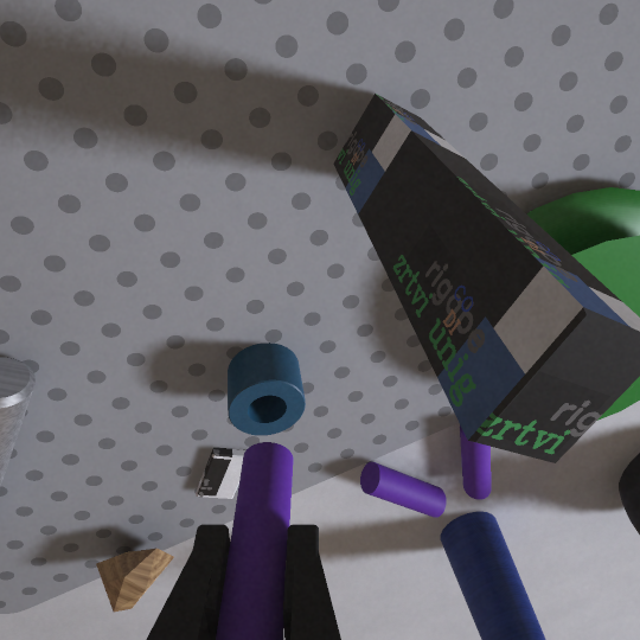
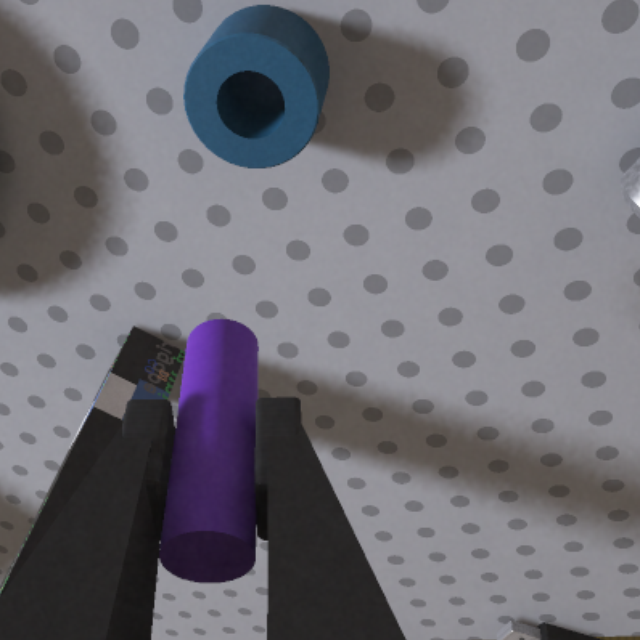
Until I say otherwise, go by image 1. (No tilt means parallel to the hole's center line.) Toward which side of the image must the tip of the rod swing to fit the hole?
Left
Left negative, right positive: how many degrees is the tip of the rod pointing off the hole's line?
10°
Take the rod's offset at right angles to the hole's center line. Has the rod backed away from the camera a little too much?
No
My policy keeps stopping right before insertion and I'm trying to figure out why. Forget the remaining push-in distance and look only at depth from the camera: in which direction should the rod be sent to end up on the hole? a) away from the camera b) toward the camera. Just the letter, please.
a
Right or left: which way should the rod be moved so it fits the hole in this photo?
right
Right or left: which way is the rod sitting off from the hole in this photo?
left
